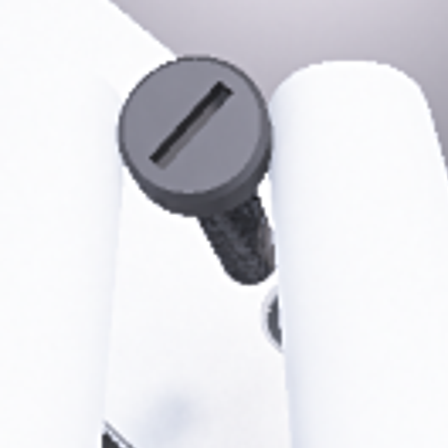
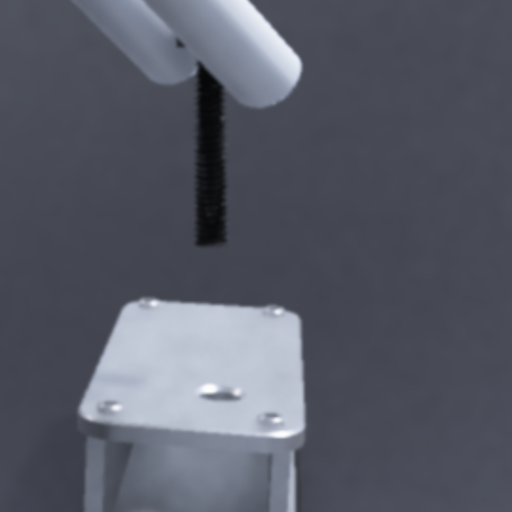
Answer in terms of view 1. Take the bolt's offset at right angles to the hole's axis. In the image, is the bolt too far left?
Yes
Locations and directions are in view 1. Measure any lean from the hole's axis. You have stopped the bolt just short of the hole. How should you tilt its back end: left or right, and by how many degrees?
Right, 5.0°
